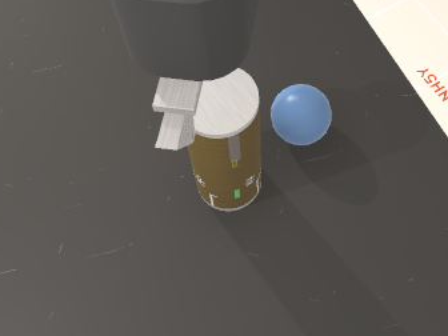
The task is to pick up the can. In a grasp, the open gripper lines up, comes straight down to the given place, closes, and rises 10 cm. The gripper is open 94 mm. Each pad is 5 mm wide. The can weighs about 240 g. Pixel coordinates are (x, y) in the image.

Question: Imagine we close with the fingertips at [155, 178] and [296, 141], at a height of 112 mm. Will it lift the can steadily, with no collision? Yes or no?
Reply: No
